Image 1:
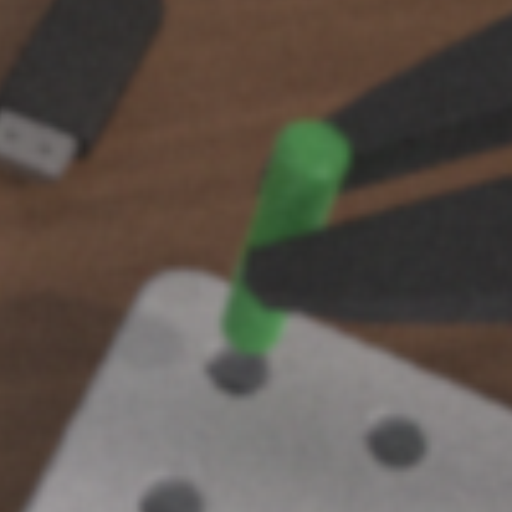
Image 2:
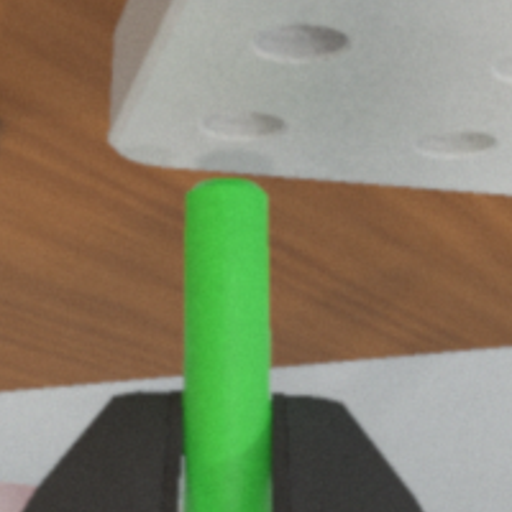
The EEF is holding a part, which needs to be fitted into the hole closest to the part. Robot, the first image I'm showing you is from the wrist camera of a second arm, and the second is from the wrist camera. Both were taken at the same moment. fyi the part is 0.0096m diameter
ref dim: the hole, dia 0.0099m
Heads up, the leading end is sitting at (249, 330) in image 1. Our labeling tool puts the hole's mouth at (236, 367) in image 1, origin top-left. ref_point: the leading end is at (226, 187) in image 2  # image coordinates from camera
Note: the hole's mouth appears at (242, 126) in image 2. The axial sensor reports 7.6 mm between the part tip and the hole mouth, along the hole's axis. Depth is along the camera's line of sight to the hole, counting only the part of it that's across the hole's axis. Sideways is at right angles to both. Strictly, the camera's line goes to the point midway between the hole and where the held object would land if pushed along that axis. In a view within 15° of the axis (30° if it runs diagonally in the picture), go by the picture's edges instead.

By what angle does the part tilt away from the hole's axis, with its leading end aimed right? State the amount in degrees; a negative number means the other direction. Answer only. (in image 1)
0
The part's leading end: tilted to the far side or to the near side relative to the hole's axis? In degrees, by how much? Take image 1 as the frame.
1° to the far side
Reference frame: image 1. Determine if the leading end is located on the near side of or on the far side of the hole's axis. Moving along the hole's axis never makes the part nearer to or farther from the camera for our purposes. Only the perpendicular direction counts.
Far side
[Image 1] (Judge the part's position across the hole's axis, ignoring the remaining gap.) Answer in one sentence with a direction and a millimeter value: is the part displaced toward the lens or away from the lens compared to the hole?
It is displaced 1.9 mm away from the lens.
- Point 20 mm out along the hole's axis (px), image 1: (263, 294)
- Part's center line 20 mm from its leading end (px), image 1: (275, 255)
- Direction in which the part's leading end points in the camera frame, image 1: [-0.01, 0.45, 0.89]
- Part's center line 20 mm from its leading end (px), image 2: (226, 360)
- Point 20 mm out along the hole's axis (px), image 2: (241, 293)
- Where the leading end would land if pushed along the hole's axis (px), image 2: (227, 126)
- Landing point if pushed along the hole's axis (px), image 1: (239, 357)
